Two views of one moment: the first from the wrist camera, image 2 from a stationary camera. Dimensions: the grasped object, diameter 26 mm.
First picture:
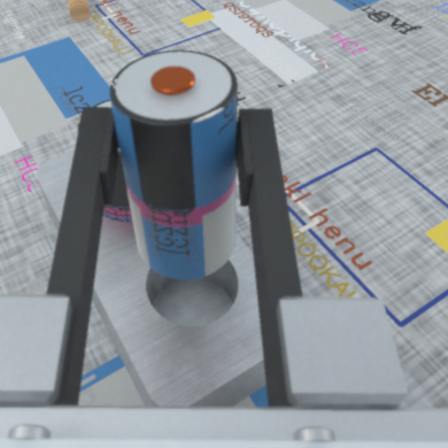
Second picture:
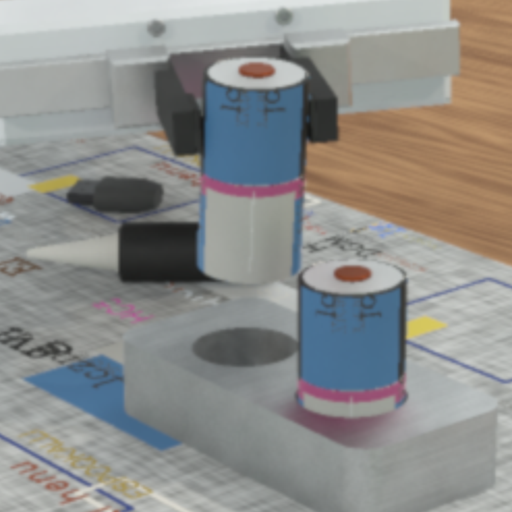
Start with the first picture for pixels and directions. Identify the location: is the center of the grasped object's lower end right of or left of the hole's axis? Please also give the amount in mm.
left, 1.3 mm
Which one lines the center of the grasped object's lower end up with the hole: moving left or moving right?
right
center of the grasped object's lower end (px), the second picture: [249, 265]
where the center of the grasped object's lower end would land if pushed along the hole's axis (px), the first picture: [187, 282]
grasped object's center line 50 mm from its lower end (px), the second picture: [256, 72]
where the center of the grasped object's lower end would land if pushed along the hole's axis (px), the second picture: [250, 346]
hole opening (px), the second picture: [245, 346]
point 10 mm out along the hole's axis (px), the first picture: [191, 263]
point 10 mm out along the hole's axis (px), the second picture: [244, 309]
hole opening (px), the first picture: [192, 282]
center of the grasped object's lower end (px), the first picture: [186, 238]
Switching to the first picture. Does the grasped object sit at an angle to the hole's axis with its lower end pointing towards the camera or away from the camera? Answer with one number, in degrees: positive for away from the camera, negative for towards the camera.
-2.7
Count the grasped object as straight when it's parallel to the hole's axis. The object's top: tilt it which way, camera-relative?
Toward the camera.
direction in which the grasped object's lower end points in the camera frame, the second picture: [0.01, 0.88, 0.47]
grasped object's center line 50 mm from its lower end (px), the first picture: [173, 82]
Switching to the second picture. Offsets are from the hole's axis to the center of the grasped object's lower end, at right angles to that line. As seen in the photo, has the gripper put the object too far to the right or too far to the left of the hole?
It has put it too far to the right.
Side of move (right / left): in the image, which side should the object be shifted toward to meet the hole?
Left
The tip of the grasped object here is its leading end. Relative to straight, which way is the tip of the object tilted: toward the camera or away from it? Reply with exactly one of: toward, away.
away
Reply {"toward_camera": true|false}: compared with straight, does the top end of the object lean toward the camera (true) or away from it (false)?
{"toward_camera": true}
